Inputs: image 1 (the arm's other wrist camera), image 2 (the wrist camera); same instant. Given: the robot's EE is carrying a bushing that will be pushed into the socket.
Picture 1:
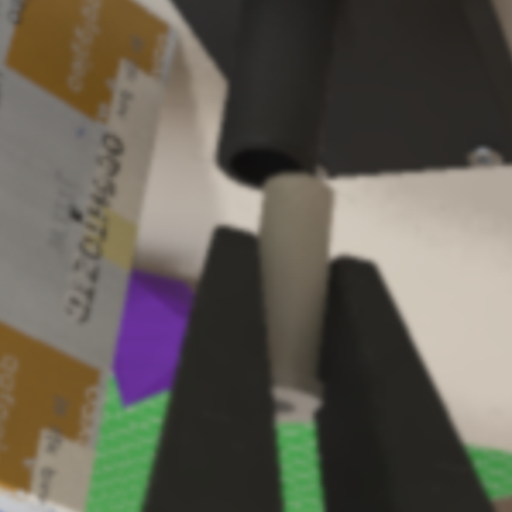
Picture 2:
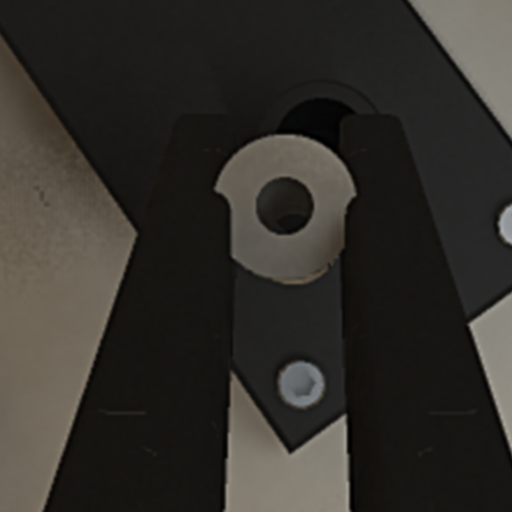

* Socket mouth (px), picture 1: [265, 167]
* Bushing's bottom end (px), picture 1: [299, 192]
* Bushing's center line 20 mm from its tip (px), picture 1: [281, 354]
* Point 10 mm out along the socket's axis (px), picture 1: [255, 239]
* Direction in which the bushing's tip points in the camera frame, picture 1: [0.12, -0.91, 0.40]
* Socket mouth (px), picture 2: [321, 144]
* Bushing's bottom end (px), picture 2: [293, 238]
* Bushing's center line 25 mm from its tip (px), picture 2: [285, 207]
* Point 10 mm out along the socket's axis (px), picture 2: [322, 128]
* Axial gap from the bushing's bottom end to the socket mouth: 8.0 mm
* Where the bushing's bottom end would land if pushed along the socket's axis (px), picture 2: [294, 246]
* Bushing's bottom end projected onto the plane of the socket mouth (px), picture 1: [307, 133]
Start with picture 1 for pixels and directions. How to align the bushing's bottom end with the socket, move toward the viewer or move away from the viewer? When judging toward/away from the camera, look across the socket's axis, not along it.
Away
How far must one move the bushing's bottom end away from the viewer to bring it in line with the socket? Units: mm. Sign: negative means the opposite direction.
9.3
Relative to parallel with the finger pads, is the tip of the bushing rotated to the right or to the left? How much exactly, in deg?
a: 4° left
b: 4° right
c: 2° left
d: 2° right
c
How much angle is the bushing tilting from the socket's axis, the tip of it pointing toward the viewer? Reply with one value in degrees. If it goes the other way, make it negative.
0
